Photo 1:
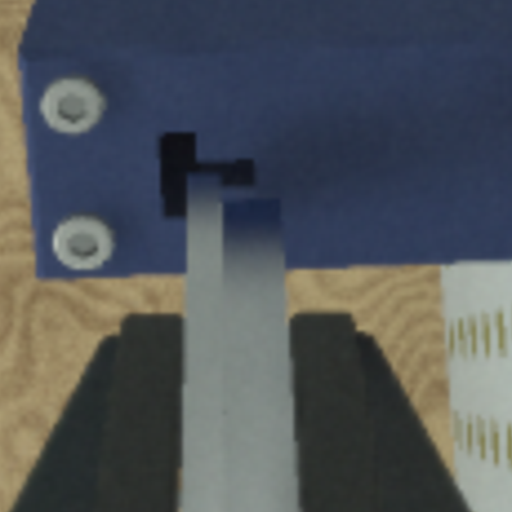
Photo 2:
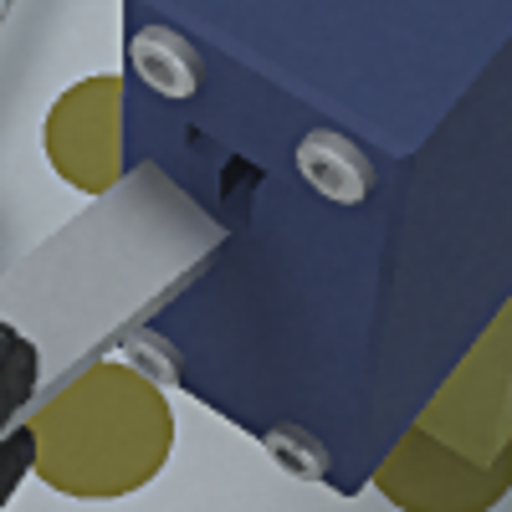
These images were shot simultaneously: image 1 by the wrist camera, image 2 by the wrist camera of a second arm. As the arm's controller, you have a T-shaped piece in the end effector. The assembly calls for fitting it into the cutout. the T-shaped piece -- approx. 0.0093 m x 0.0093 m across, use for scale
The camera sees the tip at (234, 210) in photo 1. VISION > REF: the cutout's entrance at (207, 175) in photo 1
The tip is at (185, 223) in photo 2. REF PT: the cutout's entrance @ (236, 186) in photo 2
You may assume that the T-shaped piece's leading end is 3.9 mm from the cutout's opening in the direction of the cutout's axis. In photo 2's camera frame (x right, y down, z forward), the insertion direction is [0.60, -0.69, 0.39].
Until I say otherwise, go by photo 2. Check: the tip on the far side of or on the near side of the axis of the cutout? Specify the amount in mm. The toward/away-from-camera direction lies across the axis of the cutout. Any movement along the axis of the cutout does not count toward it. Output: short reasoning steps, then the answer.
Photo 2: tip at (185, 223), cutout at (236, 186)
Photo 1: tip at (234, 210), cutout at (207, 175)
Let g be the gap along the axis, d the offset away from photo 2's camera, and s the offset to the right in photo 2
s ≈ -1.2 mm
In photo 2 it looks 4.9 mm out along the axis: 0.9 g + 0.43 d = 4.9
In photo 1 it looks 2.8 mm across the axis (right is positive): 0.97 d + 0.23 s = 2.8
Solving: g = 3.9 mm, d = 3.2 mm
Answer: Far side, 3.2 mm
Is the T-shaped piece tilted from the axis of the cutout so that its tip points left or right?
Right
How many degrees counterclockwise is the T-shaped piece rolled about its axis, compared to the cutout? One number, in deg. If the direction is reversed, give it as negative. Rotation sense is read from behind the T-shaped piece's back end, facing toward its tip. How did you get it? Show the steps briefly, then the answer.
Across its tip, its midline runs from (145, 185) to (225, 261)
Matched to the cutout, that would run from (145, 186) to (225, 260)
So it's rolled about 2° clockwise
Answer: -2
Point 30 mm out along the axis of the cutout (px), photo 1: (204, 332)
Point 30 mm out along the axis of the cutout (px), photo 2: (7, 460)
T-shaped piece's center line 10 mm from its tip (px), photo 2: (93, 298)
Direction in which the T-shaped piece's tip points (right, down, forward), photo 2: [0.74, -0.59, 0.33]
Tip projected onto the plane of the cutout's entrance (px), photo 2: (213, 189)
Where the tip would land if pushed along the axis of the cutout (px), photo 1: (234, 192)
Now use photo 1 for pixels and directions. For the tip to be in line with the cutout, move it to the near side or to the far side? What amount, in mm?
Near side, 2.0 mm
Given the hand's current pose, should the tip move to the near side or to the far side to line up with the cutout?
Near side
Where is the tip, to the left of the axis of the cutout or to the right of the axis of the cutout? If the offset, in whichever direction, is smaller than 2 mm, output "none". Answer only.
Right
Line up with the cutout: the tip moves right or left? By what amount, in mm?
Left, 2.8 mm
